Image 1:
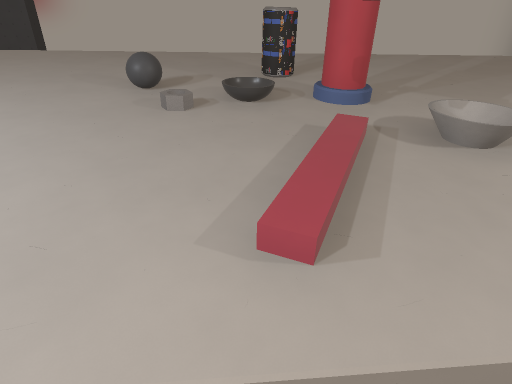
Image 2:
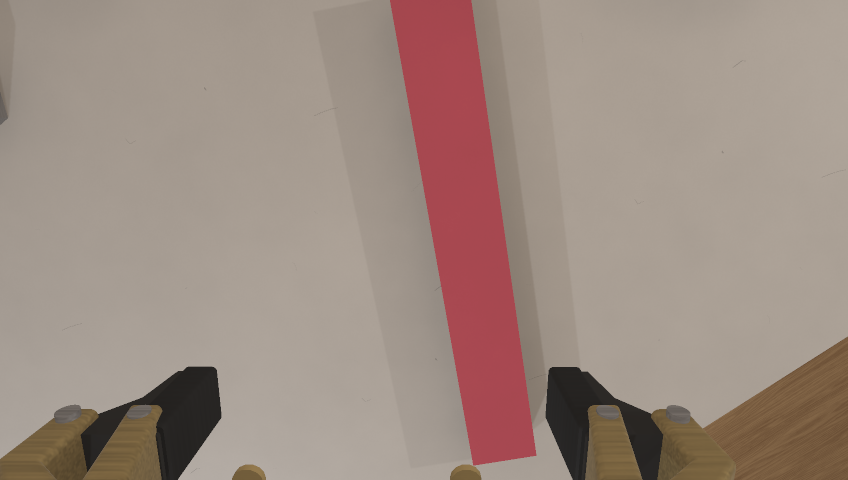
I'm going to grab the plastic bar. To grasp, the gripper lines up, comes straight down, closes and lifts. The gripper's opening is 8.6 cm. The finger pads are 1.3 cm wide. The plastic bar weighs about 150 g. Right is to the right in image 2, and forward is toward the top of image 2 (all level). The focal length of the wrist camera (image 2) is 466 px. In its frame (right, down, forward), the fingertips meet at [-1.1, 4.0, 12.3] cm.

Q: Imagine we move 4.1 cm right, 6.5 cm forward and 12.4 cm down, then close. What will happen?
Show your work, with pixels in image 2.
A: Open fingertips: [397, 137] and [571, 137]
Their height above the table: 0.9 cm
Way in: clear.
The fingers overlap it by 1.1 cm from their tips.
Width at the pads: 3.6 cm
Once gripped, the pads press on it about 5° from head-on.
Weight: about 150 g
Center of mass: [469, 246], 5.6 cm horizontally from the middle of where it's gripped
The pads can hold that.
Answer: It's held firmly, and lifts cleanly.

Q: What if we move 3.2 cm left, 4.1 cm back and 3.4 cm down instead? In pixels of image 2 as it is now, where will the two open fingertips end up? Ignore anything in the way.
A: [181, 445] and [425, 445]

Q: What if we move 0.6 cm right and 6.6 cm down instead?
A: [304, 303] and [518, 303]
